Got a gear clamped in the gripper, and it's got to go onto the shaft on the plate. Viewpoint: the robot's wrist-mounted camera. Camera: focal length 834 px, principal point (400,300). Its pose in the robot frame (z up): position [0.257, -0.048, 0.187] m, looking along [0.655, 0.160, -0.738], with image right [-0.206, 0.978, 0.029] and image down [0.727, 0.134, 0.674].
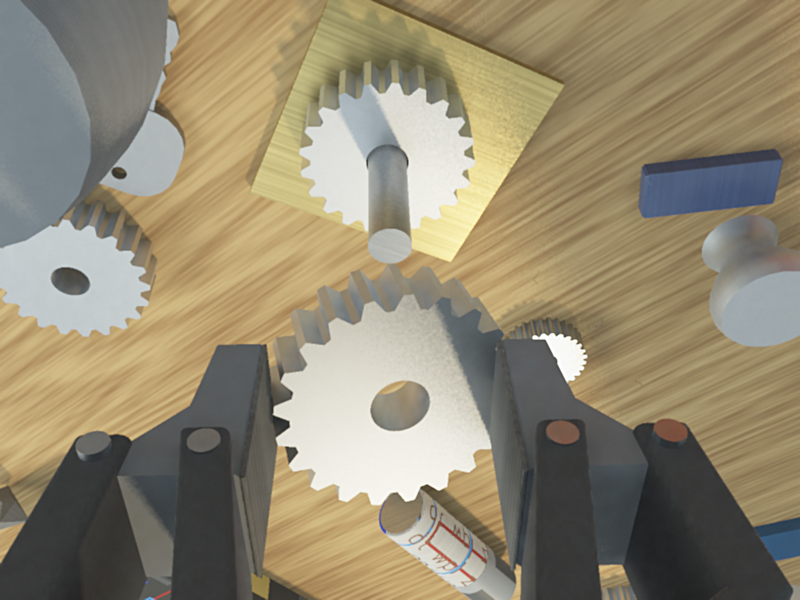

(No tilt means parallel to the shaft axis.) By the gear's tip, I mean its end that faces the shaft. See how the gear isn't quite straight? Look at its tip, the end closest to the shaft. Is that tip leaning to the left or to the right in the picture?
Left
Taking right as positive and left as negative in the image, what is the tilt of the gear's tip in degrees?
-12.8°
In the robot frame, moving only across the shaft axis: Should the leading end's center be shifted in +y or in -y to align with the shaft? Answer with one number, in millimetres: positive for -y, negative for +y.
-1.9
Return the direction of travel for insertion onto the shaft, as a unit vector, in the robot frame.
[0.00, 0.00, -1.00]
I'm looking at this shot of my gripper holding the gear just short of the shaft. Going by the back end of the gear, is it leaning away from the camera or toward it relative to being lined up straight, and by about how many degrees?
Toward the camera, 13.3°
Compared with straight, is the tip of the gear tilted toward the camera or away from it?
The tip is tilted 13.3° away from the camera.
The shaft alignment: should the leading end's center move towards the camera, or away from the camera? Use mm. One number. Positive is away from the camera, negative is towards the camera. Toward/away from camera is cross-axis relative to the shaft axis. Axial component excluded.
+1.4
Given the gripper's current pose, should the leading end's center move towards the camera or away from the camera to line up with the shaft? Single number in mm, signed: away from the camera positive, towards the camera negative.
+1.4
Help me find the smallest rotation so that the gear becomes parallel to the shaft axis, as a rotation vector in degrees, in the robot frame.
[10, 16, 0]
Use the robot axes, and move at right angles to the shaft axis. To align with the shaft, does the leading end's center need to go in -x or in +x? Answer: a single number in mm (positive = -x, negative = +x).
-1.0
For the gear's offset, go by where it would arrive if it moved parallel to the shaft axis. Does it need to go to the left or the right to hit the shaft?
right
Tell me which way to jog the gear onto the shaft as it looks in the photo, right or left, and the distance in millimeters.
Right, 1.7 millimeters
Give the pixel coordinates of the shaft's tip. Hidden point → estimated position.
(390,246)
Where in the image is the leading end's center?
(384,370)
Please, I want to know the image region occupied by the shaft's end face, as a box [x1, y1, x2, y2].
[368, 228, 412, 263]
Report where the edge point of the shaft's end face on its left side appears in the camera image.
(368,246)
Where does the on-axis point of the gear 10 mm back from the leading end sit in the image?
(398,401)
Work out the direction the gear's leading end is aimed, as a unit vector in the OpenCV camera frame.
[-0.25, -0.47, 0.85]
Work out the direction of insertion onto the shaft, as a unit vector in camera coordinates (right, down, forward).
[-0.03, -0.67, 0.74]
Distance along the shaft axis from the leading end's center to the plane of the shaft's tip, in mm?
37.4 mm
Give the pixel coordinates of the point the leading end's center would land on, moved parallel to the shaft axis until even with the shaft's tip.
(382,241)
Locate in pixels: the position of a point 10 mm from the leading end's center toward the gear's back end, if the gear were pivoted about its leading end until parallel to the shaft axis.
(385,412)
